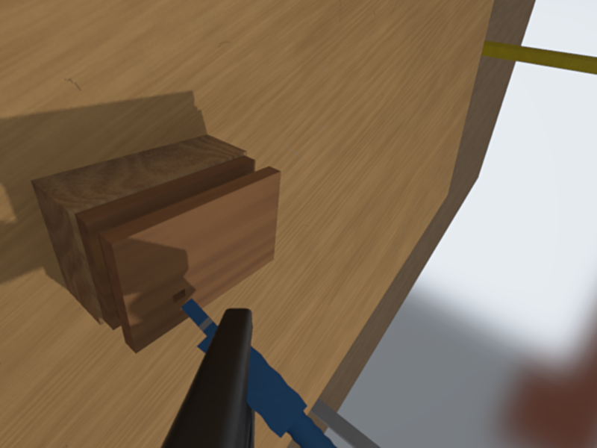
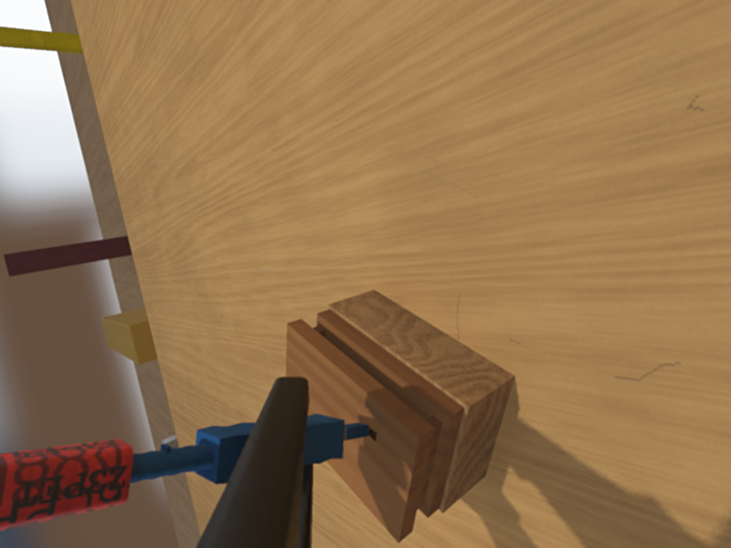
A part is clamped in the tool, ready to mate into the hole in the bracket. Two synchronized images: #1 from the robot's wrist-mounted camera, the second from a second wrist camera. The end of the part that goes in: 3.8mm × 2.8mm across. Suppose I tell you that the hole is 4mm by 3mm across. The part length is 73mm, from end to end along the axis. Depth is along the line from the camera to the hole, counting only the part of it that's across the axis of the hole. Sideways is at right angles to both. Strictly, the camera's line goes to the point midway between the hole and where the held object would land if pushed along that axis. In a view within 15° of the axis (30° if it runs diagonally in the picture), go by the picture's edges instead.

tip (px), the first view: (187, 303)
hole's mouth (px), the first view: (179, 295)
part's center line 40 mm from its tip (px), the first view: (288, 414)
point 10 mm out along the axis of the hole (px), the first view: (202, 314)
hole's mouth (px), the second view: (371, 433)
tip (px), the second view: (363, 429)
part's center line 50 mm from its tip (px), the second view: (160, 463)
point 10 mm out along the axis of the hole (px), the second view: (340, 451)
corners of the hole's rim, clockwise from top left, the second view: (366, 423), (376, 433), (375, 442), (365, 432)
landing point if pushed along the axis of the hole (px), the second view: (369, 425)
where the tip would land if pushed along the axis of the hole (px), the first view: (182, 299)
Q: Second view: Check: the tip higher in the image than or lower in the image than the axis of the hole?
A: higher
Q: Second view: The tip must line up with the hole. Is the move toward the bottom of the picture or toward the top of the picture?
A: down
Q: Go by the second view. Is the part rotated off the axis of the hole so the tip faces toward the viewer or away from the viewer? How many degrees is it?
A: away, 16 degrees
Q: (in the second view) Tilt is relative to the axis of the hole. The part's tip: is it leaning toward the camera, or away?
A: away
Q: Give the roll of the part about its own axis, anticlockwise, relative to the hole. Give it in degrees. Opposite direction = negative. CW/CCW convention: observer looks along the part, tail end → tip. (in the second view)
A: 27
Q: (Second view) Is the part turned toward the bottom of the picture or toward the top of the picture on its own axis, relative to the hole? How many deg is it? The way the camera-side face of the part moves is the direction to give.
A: up, 27 degrees
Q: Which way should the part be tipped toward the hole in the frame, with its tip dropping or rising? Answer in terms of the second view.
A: rising
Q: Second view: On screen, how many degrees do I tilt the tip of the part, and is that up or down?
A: 14°, up
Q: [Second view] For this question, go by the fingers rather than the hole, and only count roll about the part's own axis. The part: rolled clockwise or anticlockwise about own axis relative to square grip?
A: anticlockwise
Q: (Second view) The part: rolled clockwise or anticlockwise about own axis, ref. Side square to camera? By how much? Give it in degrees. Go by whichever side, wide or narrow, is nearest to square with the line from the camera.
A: Unclear from this view: probably between 34 degrees clockwise and 4 degrees clockwise. I'd look again from closer, or from another side.
